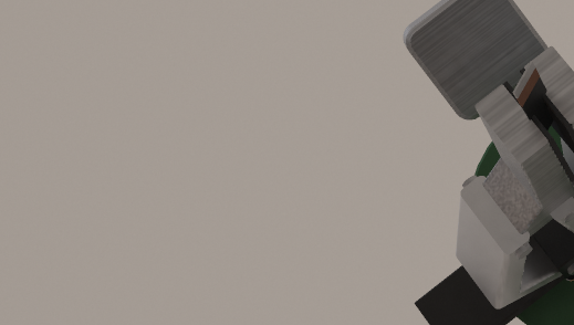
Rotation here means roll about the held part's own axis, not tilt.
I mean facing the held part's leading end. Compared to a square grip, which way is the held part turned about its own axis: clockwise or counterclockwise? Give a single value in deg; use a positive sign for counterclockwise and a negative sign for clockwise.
+23
